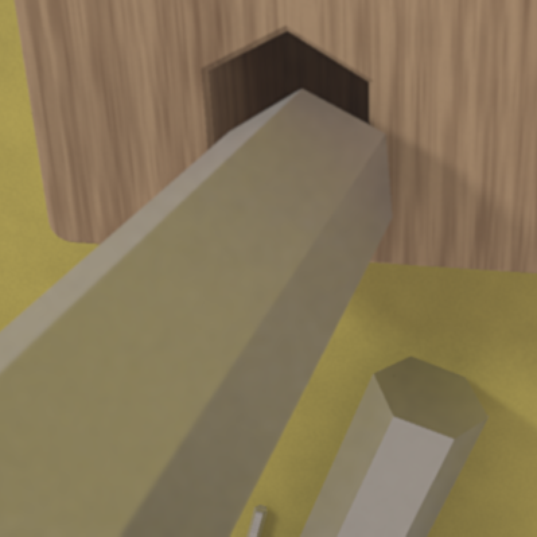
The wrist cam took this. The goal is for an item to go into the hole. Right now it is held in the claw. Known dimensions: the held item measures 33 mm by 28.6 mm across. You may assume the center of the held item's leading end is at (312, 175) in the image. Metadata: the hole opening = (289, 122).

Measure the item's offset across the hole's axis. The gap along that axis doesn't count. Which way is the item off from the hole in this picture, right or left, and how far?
Right, 5 mm
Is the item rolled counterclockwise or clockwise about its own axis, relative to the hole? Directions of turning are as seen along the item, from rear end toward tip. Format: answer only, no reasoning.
Counterclockwise
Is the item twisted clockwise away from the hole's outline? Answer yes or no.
No
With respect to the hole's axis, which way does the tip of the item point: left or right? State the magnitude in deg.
2° right
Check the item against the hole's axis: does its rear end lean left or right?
Left
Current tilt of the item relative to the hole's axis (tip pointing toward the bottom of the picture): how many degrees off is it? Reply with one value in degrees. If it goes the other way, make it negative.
-1
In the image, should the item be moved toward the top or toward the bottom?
Top
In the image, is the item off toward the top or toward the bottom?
Bottom
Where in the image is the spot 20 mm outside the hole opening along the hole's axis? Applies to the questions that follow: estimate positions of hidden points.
(257, 157)
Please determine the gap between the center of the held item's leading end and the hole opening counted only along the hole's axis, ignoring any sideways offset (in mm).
7
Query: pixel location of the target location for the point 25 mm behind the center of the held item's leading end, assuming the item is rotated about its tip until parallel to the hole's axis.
(272, 230)
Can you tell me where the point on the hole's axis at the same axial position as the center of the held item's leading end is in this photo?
(279, 133)
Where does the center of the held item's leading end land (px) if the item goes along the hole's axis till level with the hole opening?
(321, 162)
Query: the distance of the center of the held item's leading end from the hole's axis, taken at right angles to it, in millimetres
10
